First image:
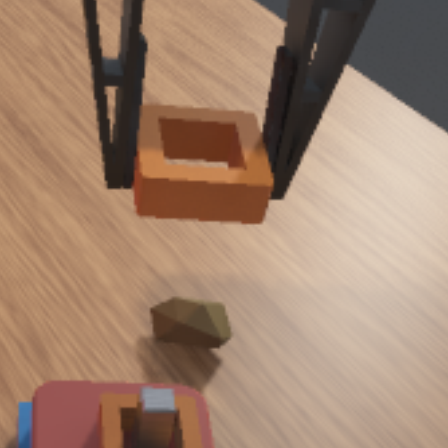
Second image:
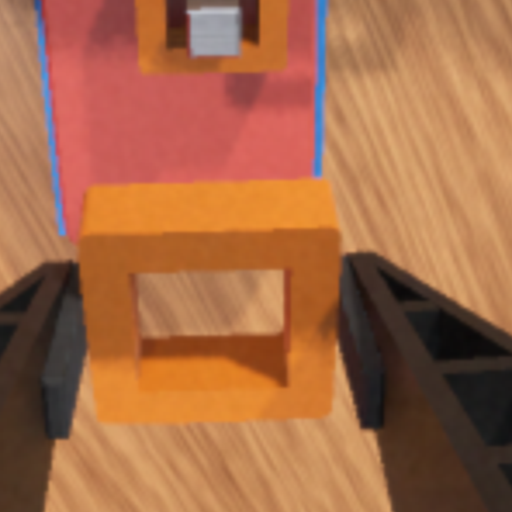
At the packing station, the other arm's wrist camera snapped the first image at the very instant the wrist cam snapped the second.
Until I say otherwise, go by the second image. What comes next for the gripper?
It's lined up and straight, so push it straight on.

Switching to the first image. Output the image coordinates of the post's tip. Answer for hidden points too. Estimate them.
[158, 398]

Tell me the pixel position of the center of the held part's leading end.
[193, 182]

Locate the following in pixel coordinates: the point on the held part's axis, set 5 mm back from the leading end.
[198, 158]

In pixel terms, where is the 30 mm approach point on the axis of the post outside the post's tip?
[179, 292]

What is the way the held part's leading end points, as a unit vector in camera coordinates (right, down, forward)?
[-0.13, 0.64, 0.75]

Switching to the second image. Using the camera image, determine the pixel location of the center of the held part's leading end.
[210, 279]

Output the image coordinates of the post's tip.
[213, 35]

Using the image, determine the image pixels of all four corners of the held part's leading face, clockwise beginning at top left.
[83, 183], [331, 175], [323, 362], [102, 369]

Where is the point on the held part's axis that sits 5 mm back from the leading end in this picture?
[211, 312]

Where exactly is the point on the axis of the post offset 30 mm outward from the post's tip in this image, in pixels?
[218, 146]

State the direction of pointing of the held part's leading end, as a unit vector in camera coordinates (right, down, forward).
[-0.01, -0.44, 0.90]

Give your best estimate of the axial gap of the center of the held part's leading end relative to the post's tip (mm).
54.8

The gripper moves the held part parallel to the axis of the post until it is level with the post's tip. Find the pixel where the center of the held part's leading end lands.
[203, 34]

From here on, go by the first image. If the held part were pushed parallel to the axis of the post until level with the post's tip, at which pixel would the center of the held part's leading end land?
[151, 398]

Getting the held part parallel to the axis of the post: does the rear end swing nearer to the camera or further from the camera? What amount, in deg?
0 degrees

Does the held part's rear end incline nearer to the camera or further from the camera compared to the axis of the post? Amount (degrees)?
0 degrees
